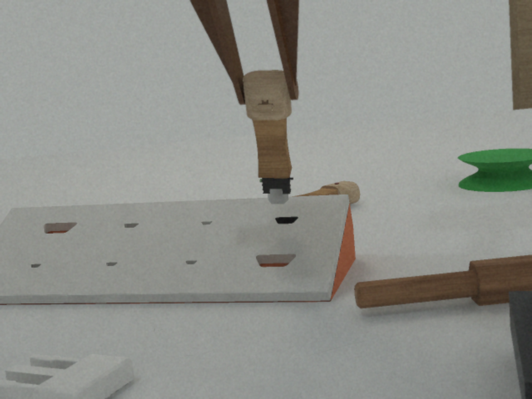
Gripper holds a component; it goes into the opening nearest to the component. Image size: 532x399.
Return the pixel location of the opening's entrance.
(286, 220)
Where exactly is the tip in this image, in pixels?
(277, 201)
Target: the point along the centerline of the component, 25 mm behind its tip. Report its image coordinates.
(274, 161)
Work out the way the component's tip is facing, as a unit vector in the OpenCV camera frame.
[0.09, 0.84, 0.54]
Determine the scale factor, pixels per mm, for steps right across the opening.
1.9
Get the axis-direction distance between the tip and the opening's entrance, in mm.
12
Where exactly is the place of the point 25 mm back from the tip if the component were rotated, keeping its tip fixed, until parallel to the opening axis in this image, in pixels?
(269, 162)
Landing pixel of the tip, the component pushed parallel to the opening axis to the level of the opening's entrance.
(282, 220)
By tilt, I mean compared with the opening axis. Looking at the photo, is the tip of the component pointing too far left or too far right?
It's pointing too far left.
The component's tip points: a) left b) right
a
